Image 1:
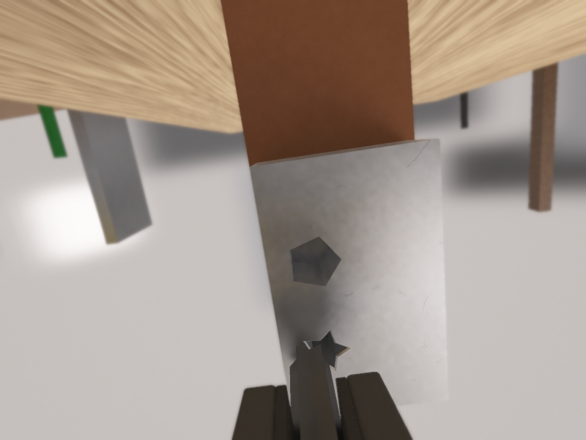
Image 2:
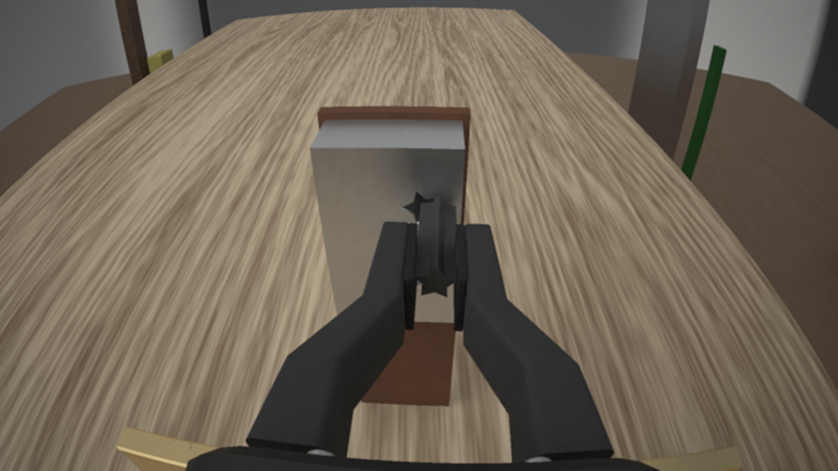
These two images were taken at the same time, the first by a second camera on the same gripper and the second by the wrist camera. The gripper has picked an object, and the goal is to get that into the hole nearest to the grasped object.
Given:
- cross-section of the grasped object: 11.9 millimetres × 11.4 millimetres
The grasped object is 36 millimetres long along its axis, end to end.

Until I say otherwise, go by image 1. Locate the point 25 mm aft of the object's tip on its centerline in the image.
(317, 435)
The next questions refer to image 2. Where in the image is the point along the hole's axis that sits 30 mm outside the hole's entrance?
(418, 267)
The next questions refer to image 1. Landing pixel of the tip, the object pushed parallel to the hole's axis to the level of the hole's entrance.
(308, 356)
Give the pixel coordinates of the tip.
(309, 359)
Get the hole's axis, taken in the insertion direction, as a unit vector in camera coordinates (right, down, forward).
[0.00, -0.23, 0.97]
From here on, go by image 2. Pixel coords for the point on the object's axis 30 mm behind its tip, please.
(436, 269)
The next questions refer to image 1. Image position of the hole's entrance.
(325, 351)
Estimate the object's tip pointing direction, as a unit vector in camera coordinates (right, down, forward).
[0.00, -0.23, 0.97]
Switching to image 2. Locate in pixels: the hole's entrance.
(422, 208)
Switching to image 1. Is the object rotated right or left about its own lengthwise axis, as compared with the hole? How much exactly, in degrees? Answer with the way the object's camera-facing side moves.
right, 22°
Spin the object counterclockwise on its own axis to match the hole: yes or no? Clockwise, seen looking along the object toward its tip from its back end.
yes
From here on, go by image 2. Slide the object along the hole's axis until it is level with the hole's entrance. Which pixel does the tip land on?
(437, 206)
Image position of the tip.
(437, 209)
